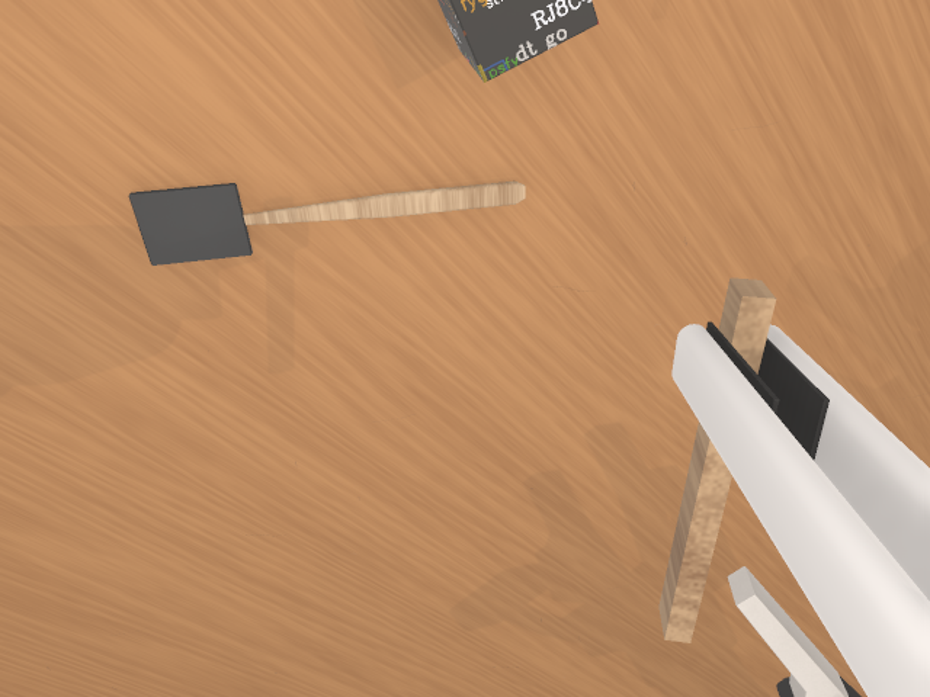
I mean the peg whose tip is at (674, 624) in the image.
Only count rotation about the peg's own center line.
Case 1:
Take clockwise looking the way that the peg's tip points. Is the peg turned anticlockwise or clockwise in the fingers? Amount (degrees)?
7 degrees clockwise

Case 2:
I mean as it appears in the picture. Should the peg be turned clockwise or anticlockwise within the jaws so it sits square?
Anticlockwise
